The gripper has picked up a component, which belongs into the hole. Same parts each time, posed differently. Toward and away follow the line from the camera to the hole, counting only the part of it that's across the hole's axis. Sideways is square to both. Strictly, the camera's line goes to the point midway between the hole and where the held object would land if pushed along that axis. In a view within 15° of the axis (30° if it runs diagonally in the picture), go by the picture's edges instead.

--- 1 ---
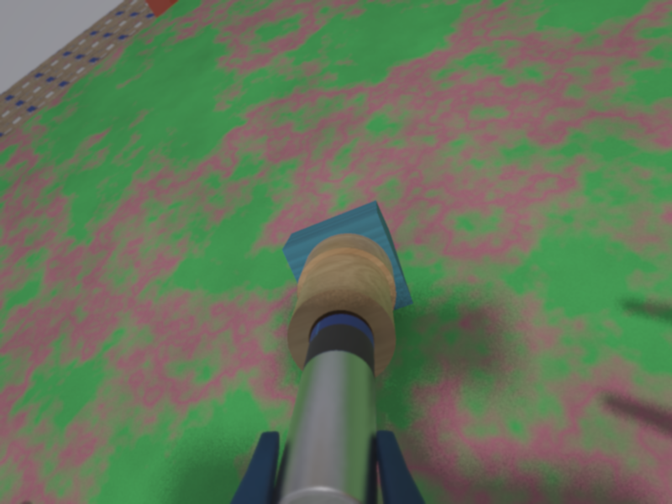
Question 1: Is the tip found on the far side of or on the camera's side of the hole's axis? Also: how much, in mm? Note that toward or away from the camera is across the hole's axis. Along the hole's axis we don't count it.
Camera's side, 1.8 mm

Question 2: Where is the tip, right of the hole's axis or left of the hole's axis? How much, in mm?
Right, 0.3 mm

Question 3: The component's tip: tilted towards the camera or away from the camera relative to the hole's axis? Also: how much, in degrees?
0.0 degrees
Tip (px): [342, 342]
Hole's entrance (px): [341, 340]

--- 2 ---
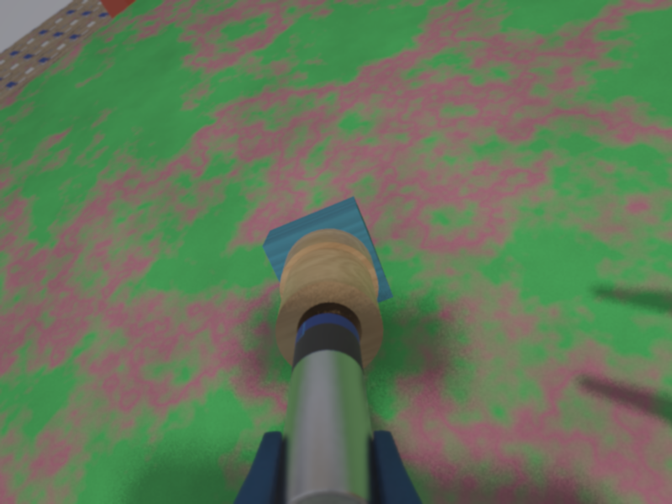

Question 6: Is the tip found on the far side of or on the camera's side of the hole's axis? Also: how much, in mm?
Camera's side, 0.3 mm

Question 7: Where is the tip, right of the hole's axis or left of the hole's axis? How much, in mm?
Left, 0.5 mm

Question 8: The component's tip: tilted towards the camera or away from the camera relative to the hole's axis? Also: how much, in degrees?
Towards, 0.7 degrees
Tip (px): [327, 341]
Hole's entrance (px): [329, 332]

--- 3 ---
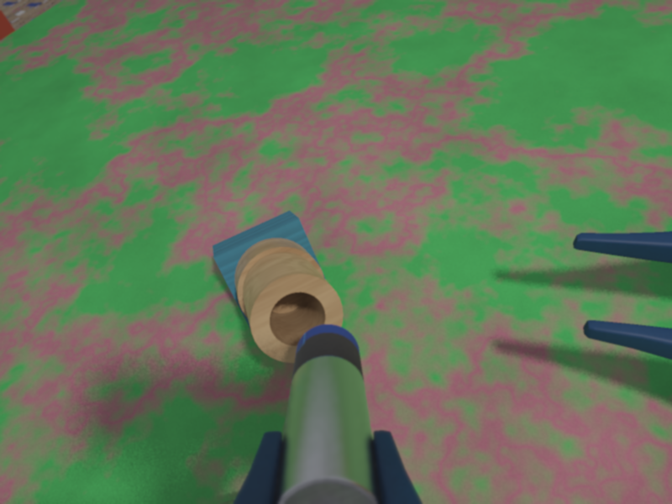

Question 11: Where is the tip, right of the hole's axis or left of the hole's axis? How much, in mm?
Right, 3.0 mm
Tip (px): [327, 353]
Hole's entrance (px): [297, 319]

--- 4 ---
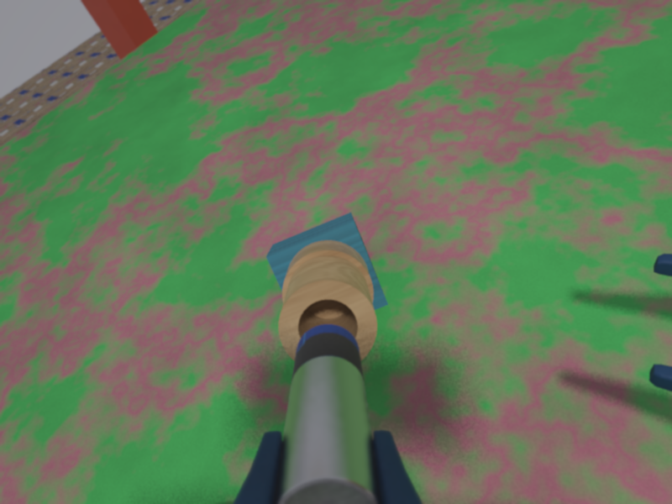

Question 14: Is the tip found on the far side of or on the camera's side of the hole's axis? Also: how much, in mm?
0.0 mm

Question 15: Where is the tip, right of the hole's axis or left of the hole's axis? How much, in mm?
0.0 mm

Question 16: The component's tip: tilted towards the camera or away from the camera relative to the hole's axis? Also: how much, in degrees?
0.0 degrees
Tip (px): [327, 353]
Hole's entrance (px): [327, 327]

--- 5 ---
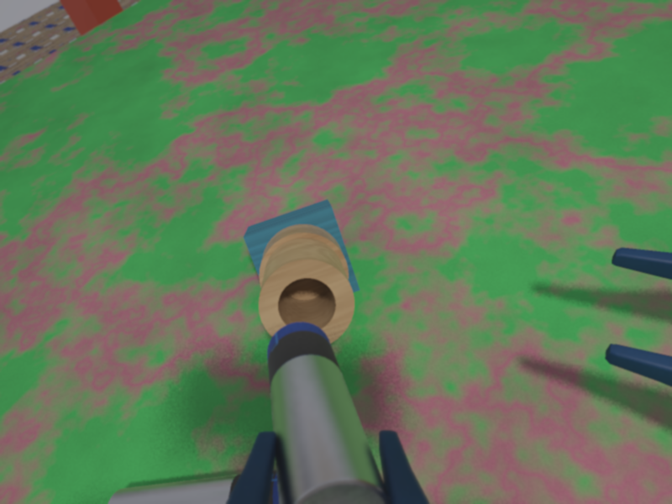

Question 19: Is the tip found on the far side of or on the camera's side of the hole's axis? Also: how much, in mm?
Far side, 3.9 mm

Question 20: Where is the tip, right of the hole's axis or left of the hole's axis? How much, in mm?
Left, 3.3 mm

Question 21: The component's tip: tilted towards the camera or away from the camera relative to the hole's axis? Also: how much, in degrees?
Towards, 0.9 degrees
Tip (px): [299, 351]
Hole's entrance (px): [307, 305]

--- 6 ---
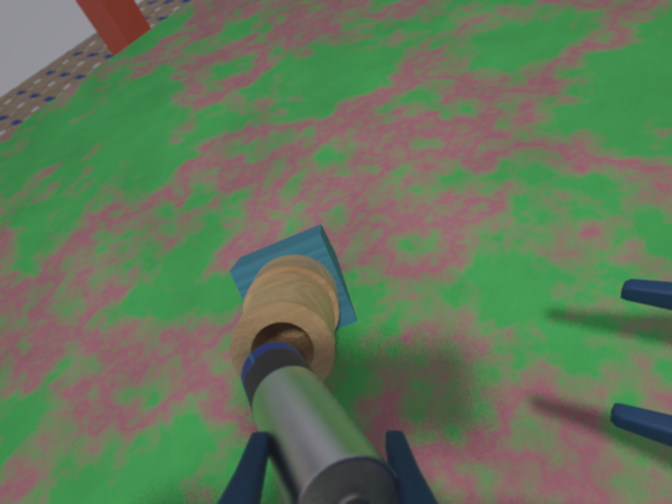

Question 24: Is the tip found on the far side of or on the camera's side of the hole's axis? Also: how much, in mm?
Far side, 1.1 mm

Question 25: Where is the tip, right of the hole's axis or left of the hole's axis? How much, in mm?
Left, 1.3 mm

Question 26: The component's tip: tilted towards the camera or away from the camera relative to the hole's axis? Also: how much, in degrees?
Away, 10.4 degrees
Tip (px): [273, 372]
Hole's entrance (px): [282, 351]

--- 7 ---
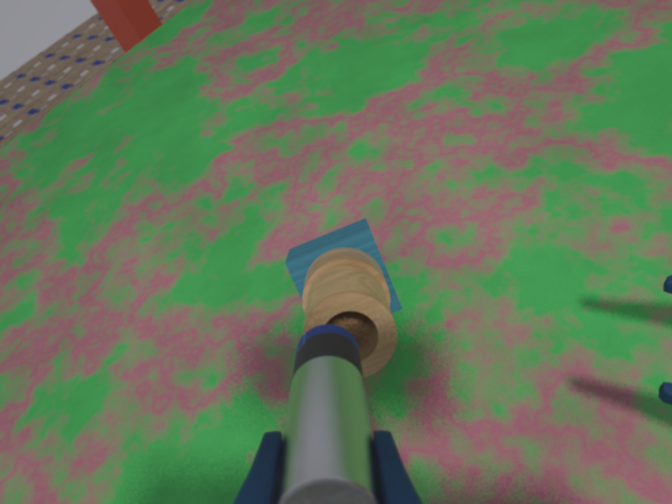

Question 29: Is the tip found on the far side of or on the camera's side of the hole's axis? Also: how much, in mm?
Camera's side, 7.5 mm

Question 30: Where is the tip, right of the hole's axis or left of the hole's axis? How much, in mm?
Left, 7.2 mm

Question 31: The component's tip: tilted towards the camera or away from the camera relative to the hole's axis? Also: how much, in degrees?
Away, 1.8 degrees
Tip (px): [327, 353]
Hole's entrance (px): [350, 337]

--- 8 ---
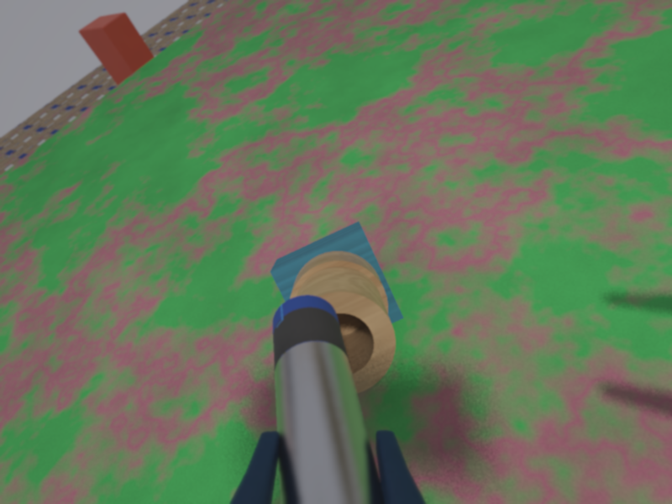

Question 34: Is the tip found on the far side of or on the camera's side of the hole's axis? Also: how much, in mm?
Camera's side, 8.5 mm

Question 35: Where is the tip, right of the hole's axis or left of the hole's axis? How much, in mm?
Left, 10.5 mm

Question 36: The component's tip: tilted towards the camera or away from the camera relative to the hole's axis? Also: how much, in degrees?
Towards, 15.6 degrees
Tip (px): [305, 322]
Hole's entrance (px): [340, 345]
